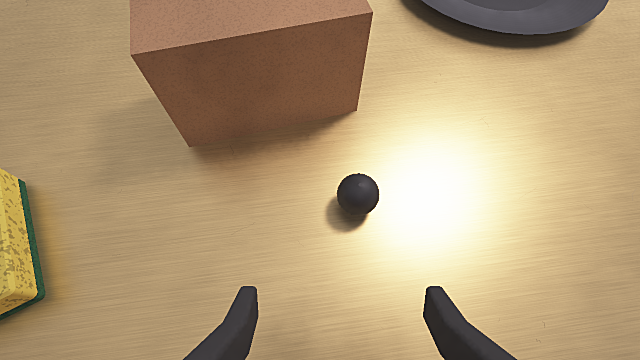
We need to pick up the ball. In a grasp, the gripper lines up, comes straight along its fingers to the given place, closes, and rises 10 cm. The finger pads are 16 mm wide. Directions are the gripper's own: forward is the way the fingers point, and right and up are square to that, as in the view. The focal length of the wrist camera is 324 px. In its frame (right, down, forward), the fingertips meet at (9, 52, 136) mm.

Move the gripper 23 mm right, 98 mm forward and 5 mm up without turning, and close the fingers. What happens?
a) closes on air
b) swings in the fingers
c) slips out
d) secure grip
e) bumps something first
d

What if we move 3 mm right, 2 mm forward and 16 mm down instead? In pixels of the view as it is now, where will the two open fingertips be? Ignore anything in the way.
(266, 331) and (426, 331)

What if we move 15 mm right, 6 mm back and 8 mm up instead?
(291, 297) and (468, 297)

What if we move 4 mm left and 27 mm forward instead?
(260, 267) and (400, 267)

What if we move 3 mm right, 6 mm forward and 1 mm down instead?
(266, 295) and (425, 295)
